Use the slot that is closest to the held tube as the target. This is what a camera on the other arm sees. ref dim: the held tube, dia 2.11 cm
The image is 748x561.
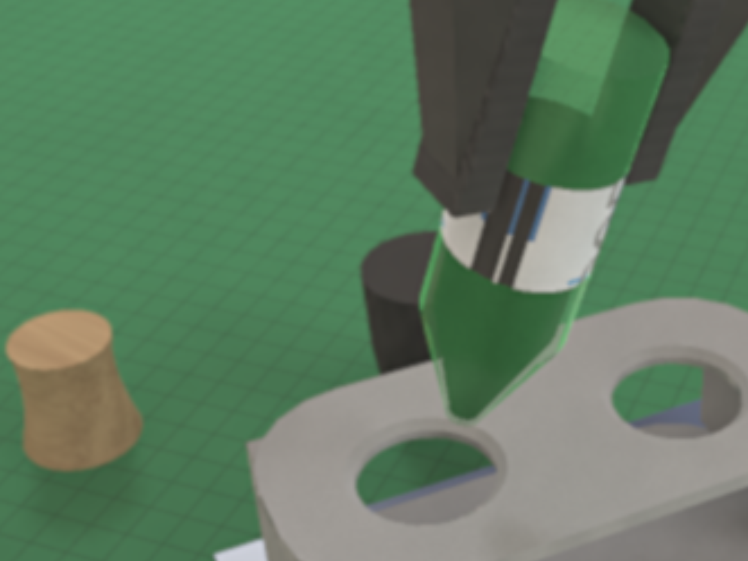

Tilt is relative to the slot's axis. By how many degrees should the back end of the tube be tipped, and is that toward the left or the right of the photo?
15.7°, toward the left.
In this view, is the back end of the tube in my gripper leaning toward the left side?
No
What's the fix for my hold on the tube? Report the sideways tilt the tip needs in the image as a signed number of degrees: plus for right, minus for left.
15.7°
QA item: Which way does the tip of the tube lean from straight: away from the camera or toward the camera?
The tip leans 4.5° away from the camera.
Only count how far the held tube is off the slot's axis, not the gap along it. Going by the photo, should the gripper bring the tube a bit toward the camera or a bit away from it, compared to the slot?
A bit away from the camera, 1.3 mm.
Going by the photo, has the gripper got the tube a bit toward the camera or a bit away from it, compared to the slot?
A bit toward the camera, 1.3 mm.
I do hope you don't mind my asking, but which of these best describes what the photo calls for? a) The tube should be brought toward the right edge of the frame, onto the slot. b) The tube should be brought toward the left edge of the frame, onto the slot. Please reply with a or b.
b
